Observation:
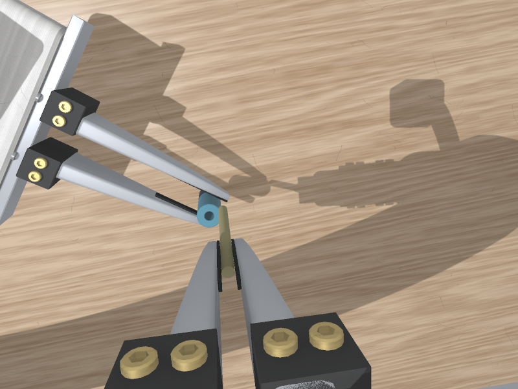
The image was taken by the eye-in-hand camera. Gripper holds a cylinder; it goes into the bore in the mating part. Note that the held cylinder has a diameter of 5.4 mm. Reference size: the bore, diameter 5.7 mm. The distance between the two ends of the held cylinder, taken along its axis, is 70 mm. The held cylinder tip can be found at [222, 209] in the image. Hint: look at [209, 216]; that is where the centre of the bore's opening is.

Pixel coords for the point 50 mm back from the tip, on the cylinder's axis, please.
[226, 248]
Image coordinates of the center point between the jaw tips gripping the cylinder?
[225, 244]
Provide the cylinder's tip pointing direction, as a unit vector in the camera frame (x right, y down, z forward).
[-0.13, -0.32, 0.94]
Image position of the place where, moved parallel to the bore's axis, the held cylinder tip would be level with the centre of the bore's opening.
[222, 209]
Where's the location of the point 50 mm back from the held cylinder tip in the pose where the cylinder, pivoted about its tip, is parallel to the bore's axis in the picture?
[226, 246]
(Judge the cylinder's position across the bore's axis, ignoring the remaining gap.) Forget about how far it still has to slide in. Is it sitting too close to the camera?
Yes
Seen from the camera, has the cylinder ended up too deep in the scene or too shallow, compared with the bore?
Too shallow
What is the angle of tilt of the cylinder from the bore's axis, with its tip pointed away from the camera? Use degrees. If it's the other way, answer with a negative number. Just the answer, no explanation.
-1
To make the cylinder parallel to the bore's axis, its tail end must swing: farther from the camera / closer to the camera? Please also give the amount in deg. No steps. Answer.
Closer, 1°
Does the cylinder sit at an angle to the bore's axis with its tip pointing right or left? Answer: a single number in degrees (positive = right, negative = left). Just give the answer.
0
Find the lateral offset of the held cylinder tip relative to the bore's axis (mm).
8.8 mm
